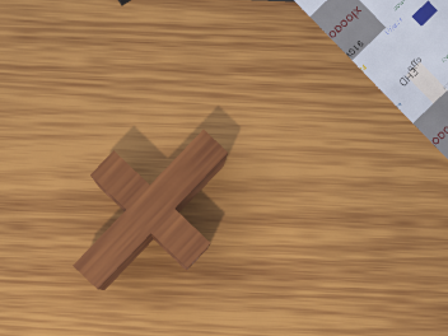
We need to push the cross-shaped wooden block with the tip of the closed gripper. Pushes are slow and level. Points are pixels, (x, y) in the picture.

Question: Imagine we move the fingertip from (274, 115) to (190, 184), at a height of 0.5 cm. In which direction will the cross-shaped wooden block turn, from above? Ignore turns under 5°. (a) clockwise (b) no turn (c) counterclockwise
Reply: b
